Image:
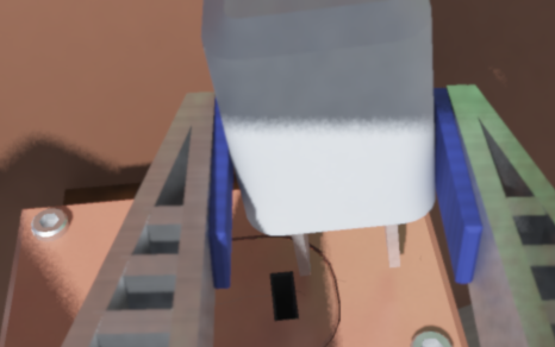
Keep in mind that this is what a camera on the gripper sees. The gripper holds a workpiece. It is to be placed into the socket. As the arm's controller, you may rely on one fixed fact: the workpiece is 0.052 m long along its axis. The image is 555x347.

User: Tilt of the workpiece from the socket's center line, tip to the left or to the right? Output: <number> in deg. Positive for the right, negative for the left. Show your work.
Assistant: Tip at (348,254)
30 mm back along its center line: (328,111)
If it were straight, that would be at (351,100)
The difference has a component of 23.5 px to the left
At about 8.2 px/mm, that's 23.5 / 8.2 = 2.9 mm
Its rear end leans asin(2.9 / 30) = 6° that way, so its tip points to the right
Answer: 6
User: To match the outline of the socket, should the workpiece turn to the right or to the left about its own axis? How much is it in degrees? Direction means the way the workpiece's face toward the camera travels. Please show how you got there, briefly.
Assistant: Across its tip, its midline runs from (299,259) to (397,249)
Matched to the socket, that would run from (299,261) to (397,246)
So it's rolled about 4° to the left
Answer: right, 4 deg
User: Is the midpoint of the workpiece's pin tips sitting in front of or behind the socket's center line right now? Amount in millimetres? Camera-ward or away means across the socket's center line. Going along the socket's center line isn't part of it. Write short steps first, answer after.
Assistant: Tip at (348,254), socket at (239,299)
Gap along the axis ≈ 3.6 mm
Pushed straight in, it lands at (348,269)
Its miss has a component of 25.7 px away from the viewer
Scale that way ≈ 5.7 px/mm
Offset = 25.7 / 5.7 = 4.5 mm
Answer: behind, 4.5 mm
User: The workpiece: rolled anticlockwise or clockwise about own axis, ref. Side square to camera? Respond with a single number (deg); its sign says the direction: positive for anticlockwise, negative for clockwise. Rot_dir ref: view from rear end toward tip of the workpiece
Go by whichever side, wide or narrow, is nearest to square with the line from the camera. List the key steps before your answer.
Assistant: Across its tip, its midline runs from (299,259) to (397,249)
Square to the camera, that would run from (299,260) to (397,248)
So it's rolled about 2° clockwise
Answer: -2
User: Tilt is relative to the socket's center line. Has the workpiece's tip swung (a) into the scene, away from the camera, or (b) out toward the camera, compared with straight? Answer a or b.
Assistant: a
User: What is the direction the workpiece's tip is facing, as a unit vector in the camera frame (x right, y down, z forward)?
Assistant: [0.15, 0.73, 0.67]
